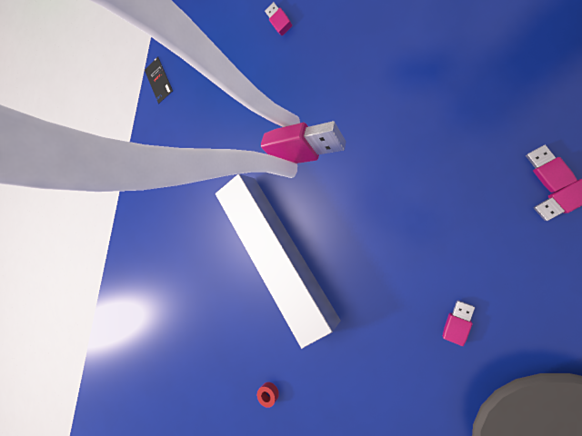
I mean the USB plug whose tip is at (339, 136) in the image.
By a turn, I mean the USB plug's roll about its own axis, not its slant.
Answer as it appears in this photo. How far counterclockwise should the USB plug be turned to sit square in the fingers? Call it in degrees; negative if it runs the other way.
25

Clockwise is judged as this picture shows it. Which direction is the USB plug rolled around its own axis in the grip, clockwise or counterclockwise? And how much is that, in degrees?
Clockwise, 25 degrees

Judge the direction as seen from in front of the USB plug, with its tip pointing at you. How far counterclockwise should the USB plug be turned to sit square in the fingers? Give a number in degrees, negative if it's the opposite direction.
25

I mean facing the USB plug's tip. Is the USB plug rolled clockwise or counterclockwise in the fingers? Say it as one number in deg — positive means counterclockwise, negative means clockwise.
-25

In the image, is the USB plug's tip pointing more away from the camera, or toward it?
Toward
